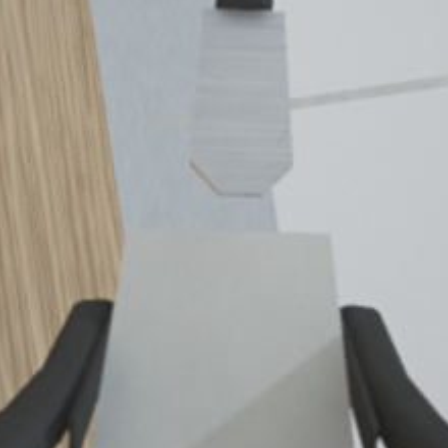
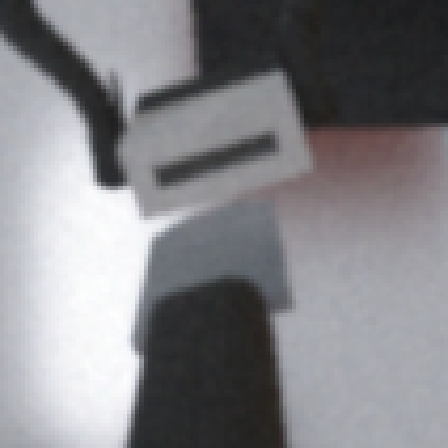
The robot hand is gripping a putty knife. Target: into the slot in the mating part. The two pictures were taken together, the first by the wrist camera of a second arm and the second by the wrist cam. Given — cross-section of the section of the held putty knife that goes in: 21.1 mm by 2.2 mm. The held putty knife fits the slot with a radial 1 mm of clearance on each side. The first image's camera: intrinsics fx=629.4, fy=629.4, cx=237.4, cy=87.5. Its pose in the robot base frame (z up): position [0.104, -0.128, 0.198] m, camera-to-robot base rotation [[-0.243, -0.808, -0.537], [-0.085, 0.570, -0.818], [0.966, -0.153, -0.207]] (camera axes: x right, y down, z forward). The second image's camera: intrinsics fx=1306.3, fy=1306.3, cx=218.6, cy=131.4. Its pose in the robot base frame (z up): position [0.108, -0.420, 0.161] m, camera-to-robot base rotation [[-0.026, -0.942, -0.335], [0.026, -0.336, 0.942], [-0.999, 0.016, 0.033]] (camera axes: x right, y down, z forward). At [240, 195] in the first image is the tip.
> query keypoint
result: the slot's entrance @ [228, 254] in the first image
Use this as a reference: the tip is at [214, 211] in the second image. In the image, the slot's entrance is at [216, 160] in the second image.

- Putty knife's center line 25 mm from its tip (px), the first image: [242, 104]
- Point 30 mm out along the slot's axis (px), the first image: [231, 125]
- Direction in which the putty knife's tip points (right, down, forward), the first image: [-0.02, 0.69, -0.73]
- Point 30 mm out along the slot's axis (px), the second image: [216, 198]
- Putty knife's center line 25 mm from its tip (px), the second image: [213, 251]
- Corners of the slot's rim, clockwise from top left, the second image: [151, 168], [274, 130], [280, 152], [158, 189]
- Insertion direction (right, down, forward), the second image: [0.00, -0.18, 0.98]
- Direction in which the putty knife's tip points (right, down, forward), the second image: [0.00, -0.18, 0.98]
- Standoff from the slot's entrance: 16.3 mm
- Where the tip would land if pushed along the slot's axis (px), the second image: [214, 190]
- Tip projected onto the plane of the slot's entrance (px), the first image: [239, 270]
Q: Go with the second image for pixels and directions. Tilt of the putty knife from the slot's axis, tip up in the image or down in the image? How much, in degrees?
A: 0.2° up
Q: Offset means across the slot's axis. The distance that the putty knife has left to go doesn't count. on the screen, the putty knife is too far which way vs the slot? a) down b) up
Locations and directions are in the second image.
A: a
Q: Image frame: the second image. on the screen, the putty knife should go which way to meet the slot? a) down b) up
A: b
